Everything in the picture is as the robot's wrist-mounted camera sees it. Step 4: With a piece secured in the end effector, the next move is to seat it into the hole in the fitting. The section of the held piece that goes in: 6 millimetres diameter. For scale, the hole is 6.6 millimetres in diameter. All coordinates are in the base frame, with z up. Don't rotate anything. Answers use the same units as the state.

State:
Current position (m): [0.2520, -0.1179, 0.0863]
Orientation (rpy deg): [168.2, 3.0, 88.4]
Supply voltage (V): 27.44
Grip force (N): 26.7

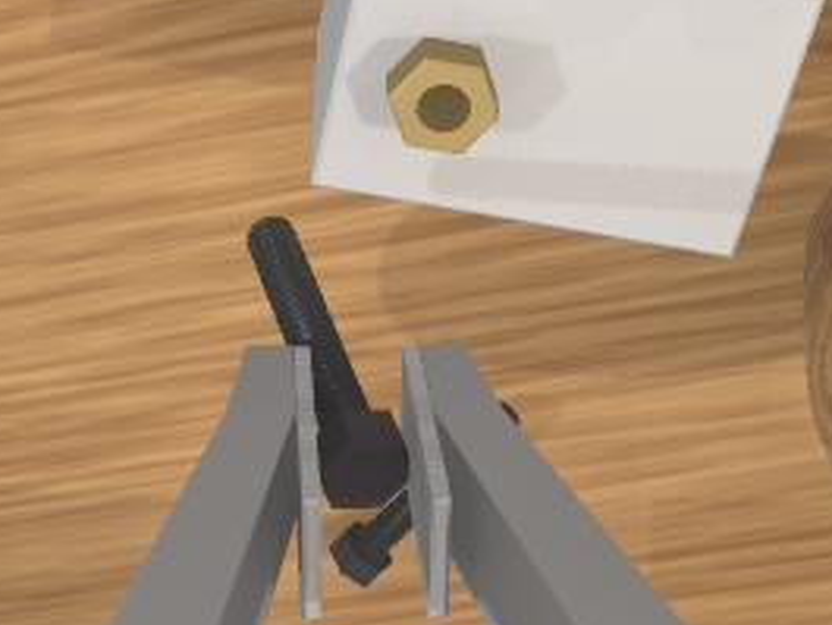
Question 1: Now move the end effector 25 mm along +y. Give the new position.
[0.2520, -0.0929, 0.0863]

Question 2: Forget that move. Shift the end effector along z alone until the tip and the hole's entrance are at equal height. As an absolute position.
[0.2520, -0.1179, 0.0779]
